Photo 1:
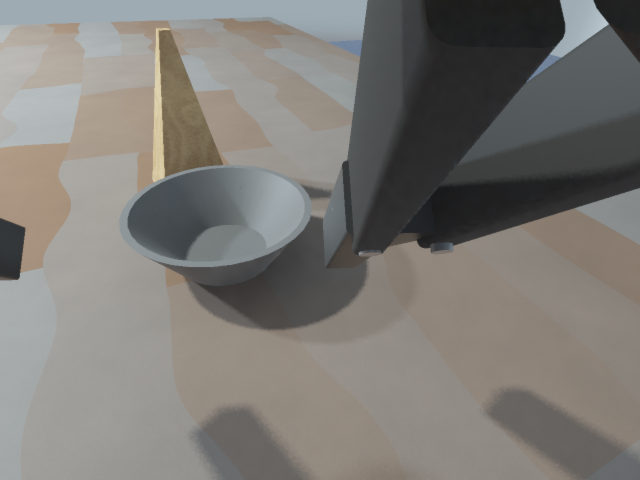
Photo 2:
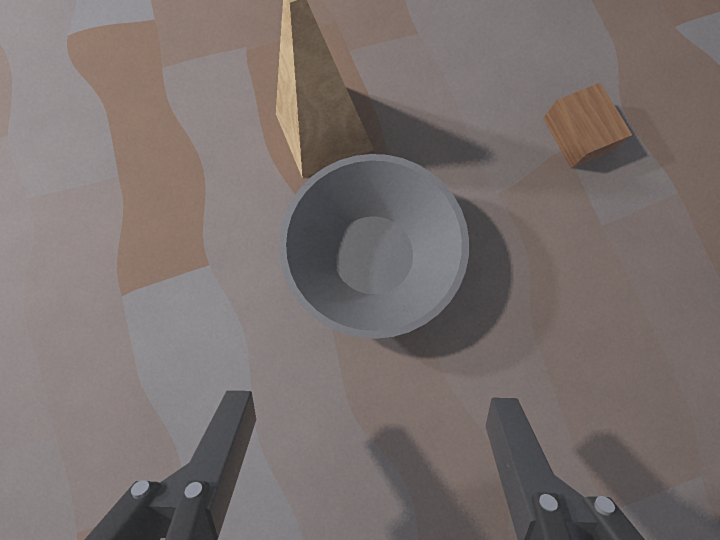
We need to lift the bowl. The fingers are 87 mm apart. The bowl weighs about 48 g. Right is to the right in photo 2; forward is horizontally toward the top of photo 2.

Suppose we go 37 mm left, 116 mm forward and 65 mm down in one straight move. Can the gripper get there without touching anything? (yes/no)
no
